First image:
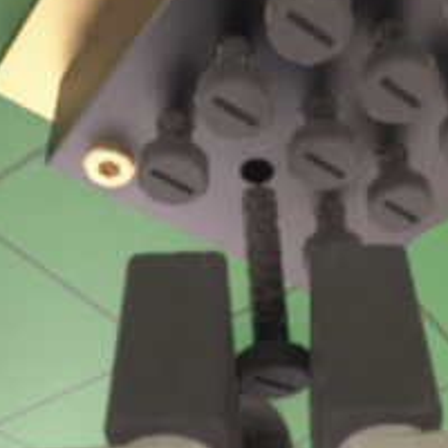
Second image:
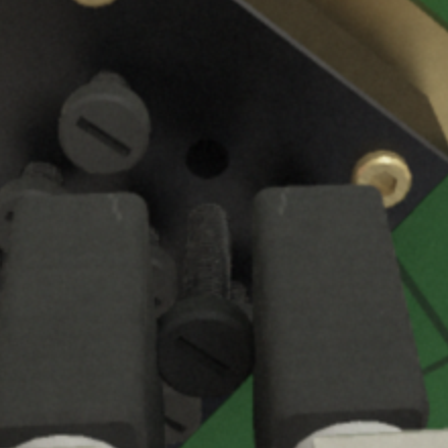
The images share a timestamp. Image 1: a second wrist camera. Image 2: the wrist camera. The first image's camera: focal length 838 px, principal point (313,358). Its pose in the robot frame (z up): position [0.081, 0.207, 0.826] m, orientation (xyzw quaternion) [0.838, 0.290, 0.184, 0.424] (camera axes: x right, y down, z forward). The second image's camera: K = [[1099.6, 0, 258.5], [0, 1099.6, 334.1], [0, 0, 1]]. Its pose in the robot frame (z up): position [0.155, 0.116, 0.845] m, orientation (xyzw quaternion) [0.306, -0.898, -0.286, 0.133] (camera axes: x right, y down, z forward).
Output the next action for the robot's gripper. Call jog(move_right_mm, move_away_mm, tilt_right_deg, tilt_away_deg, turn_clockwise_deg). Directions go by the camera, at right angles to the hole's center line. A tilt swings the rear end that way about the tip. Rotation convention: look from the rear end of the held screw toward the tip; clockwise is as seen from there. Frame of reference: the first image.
jog(-0.1, 2.9, -2, -6, 0)
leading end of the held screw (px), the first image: (258,195)
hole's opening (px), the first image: (257,171)
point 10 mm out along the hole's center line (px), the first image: (259,233)
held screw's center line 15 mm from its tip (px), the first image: (268,309)
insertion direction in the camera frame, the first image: [-0.06, -0.82, 0.57]
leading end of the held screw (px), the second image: (209,222)
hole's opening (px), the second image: (207,159)
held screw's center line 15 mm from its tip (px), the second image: (206,301)
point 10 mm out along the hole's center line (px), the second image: (210,212)
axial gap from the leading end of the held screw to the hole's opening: 7.0 mm
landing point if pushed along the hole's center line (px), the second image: (207,185)
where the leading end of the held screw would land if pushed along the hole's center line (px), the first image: (257,152)
